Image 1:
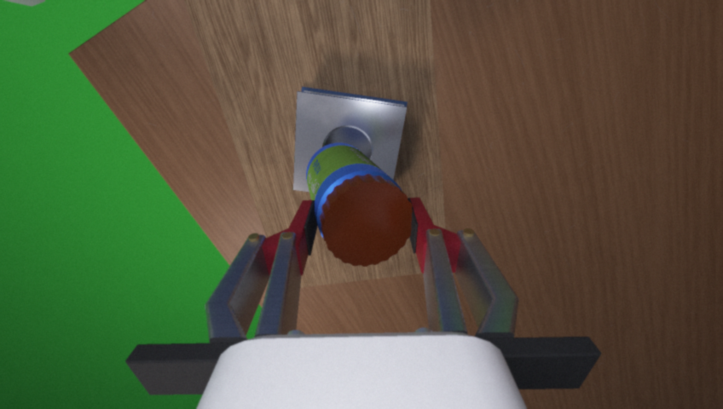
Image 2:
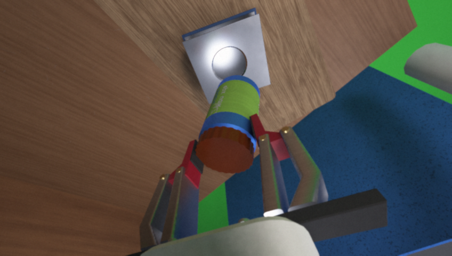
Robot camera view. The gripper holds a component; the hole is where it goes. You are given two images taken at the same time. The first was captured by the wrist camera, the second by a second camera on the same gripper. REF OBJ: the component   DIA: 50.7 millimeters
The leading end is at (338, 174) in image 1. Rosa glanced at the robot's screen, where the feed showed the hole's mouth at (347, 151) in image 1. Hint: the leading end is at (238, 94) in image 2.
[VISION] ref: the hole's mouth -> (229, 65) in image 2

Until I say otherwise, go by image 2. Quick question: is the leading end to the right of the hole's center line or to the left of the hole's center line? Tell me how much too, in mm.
right, 0.1 mm
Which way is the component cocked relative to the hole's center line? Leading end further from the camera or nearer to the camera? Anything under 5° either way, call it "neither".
neither
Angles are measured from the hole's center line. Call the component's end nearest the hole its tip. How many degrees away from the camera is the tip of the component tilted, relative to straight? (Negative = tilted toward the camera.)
-2°
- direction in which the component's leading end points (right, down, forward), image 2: [0.18, -0.69, 0.70]
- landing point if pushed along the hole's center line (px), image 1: (347, 149)
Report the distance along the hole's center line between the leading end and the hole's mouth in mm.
Unclear from this far: roughly 87 to 118 mm. A closer look would settle it.
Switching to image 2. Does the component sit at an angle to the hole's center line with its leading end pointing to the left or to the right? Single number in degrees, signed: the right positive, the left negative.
16
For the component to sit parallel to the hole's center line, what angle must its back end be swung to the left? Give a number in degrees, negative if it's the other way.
-16
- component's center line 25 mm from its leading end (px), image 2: (235, 106)
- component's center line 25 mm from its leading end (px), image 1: (344, 184)
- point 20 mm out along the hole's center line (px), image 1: (346, 156)
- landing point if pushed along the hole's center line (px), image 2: (230, 67)
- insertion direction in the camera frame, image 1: [0.04, -0.39, 0.92]
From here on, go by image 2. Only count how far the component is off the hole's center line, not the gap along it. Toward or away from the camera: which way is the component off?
Away from the camera
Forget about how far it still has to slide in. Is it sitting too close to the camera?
No
